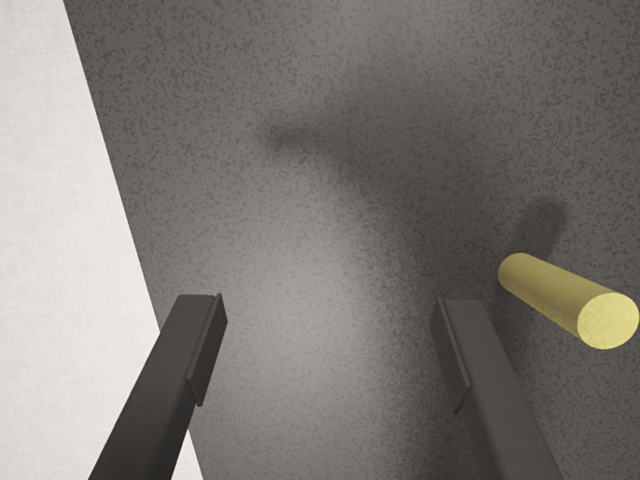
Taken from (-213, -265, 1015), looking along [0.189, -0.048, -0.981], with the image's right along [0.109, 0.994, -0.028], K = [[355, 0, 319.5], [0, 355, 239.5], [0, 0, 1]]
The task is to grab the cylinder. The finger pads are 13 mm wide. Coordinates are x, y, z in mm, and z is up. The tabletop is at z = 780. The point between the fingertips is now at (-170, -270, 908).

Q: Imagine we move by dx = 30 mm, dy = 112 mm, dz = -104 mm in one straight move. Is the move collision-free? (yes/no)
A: no

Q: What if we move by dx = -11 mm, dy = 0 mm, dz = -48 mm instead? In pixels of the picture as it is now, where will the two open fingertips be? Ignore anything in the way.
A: (252, 244) and (400, 246)

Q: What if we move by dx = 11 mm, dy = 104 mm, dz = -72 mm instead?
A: (469, 256) and (600, 258)

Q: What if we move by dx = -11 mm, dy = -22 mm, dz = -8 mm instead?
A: (164, 272) and (359, 276)

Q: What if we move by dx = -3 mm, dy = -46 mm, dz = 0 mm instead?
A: (85, 311) and (287, 315)

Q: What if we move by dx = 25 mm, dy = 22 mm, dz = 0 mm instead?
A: (301, 372) and (503, 377)

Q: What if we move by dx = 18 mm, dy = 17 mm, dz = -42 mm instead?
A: (297, 305) and (446, 308)

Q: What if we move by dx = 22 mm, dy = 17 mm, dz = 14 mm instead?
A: (281, 390) and (511, 396)

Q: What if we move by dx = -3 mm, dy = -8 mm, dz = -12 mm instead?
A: (212, 289) and (399, 293)
